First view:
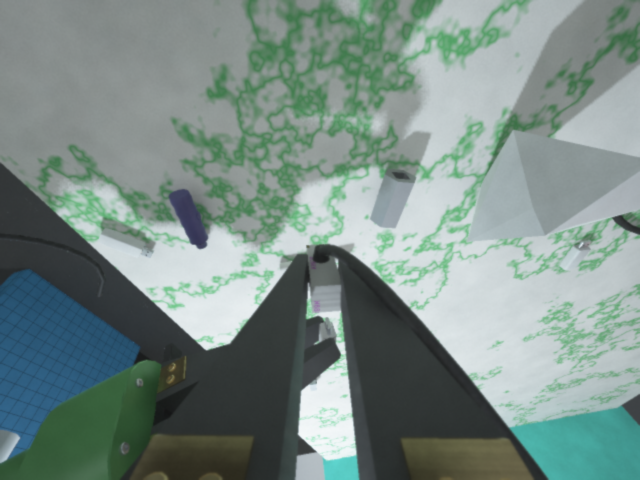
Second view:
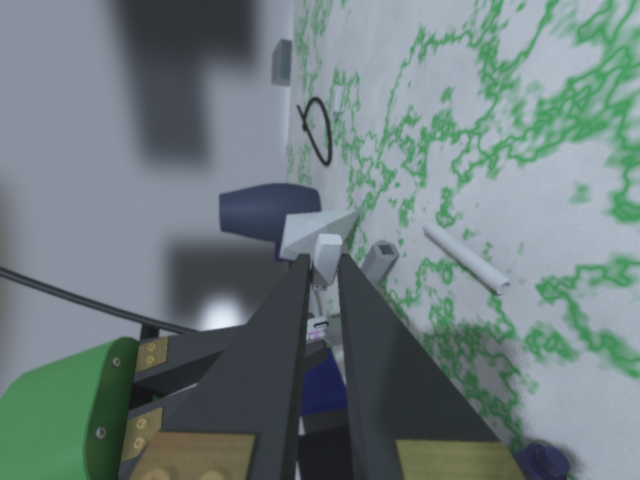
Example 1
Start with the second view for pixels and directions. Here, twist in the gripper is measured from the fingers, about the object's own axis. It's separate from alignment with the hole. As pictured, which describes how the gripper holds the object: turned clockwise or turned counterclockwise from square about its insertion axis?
It's held turned counterclockwise from square.

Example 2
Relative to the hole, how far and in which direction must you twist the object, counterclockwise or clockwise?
Twist it 9° counterclockwise.

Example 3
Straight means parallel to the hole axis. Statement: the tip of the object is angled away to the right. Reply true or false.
false

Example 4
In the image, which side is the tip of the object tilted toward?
Left

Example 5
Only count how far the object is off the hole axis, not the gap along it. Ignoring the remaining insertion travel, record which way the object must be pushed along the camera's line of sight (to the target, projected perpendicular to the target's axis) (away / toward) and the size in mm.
Toward, 3.9 mm

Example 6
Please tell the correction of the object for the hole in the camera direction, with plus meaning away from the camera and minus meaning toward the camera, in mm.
-3.9 mm

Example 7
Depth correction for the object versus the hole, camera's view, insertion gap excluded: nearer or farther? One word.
nearer

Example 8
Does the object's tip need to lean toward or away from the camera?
It needs to lean away from the camera.

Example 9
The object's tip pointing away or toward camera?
toward

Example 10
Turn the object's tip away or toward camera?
away
